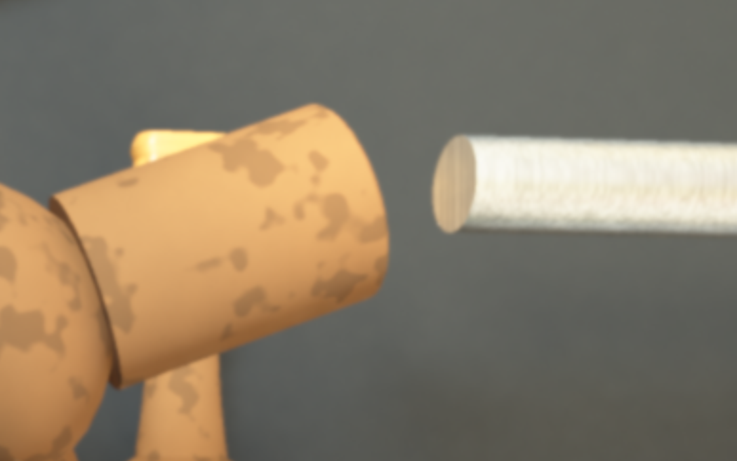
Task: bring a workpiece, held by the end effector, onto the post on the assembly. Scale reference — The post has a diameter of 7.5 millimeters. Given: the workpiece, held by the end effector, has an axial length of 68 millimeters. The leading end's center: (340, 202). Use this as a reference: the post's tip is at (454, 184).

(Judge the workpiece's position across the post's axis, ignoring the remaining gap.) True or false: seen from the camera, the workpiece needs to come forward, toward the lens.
False
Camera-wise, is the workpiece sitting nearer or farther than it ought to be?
nearer
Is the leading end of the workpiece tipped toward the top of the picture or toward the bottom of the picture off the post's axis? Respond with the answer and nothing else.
up
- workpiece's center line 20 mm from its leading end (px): (62, 302)
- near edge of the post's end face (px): (476, 184)
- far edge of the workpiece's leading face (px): (302, 202)
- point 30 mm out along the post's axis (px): (81, 175)
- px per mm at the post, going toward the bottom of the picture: 13.0
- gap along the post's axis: 14.1 mm
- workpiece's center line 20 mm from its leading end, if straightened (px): (43, 195)
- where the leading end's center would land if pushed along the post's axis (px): (540, 207)
